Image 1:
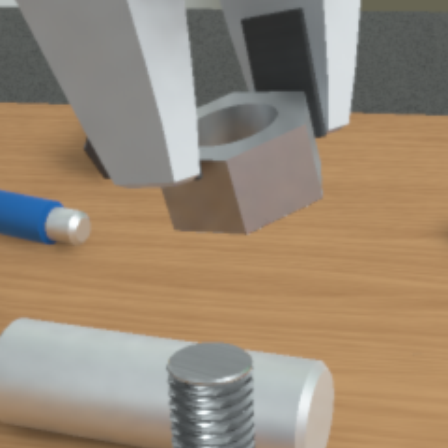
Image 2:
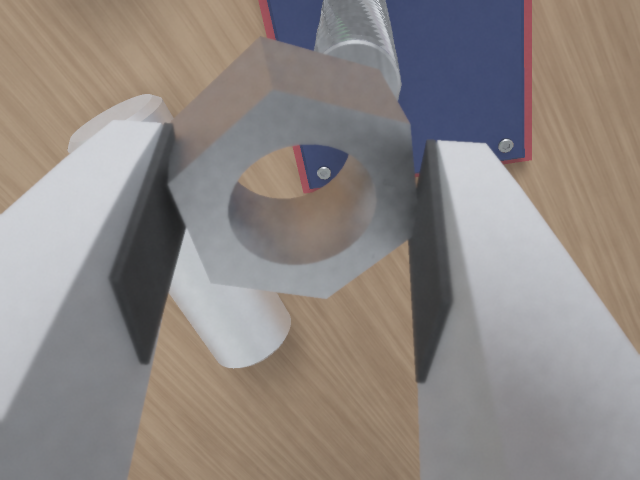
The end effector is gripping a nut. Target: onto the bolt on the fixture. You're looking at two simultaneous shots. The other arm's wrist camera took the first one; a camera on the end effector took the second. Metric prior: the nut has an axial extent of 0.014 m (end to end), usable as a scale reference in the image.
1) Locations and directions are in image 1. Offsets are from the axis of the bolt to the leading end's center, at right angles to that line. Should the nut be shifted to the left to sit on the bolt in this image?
Yes

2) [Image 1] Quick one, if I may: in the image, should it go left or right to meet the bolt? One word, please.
left

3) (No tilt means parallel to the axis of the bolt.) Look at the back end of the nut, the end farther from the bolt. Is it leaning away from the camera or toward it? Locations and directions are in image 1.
Toward it

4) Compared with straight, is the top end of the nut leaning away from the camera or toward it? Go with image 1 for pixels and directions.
Toward

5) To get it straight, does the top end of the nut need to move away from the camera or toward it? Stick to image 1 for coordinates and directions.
Away

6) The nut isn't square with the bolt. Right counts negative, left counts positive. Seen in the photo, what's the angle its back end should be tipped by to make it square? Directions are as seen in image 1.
-13°

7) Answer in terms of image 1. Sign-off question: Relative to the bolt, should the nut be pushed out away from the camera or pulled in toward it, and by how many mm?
In toward the camera, 4.5 mm

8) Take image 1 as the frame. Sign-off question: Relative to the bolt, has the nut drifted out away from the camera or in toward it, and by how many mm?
Out away from the camera, 4.5 mm

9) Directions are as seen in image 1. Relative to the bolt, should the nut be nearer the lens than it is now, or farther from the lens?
Nearer
